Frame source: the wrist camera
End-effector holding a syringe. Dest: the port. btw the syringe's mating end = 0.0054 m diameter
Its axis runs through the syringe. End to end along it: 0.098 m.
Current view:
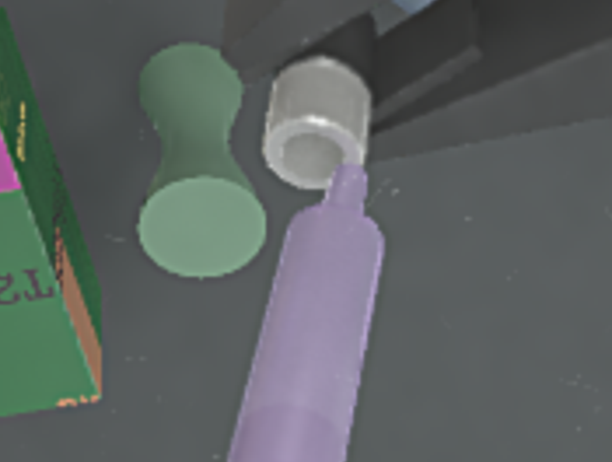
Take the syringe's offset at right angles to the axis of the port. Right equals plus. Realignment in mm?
-4.9 mm
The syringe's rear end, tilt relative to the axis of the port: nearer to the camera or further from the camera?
Nearer
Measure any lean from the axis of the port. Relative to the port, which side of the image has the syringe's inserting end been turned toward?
Right
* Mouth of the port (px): (313, 157)
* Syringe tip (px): (349, 176)
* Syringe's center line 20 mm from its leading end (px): (325, 287)
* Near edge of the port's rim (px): (315, 133)
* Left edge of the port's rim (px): (280, 152)
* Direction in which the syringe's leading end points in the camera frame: [0.12, -0.75, 0.65]
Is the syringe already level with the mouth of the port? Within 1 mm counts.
Yes
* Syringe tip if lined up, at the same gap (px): (312, 159)
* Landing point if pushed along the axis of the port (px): (350, 173)
